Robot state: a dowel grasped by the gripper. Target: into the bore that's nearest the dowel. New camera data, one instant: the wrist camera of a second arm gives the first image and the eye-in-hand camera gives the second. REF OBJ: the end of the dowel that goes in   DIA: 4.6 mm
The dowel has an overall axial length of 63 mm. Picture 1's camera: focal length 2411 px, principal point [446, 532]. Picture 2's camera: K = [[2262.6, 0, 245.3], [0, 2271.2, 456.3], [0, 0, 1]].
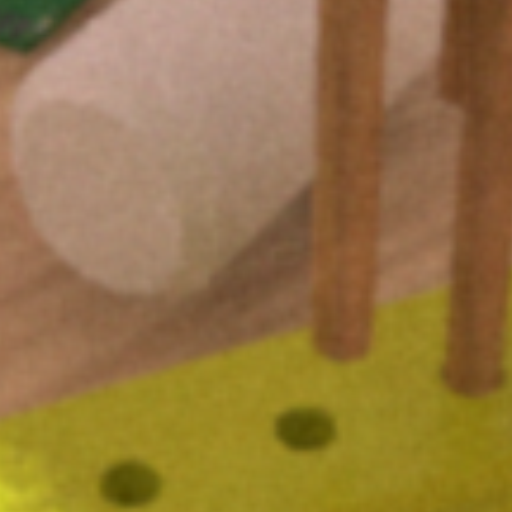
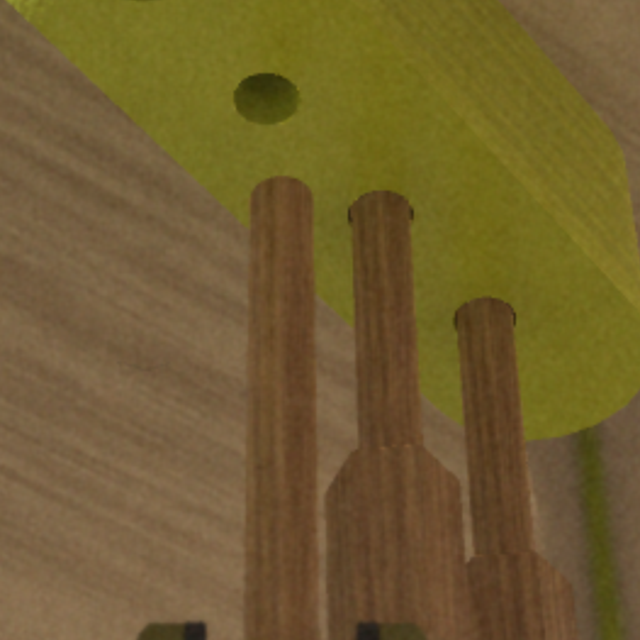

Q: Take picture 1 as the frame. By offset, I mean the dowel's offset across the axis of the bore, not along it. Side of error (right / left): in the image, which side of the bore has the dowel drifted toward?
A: Right
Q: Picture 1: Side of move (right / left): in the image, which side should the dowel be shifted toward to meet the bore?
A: Left
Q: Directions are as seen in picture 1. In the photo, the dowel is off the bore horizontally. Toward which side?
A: The right side
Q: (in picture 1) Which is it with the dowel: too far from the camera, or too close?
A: Too far from the camera, 1 mm.
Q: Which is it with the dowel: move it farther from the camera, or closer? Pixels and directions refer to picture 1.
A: Move it closer to the camera, 1 mm.
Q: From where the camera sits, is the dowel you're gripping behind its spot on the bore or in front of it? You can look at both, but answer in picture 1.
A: Behind
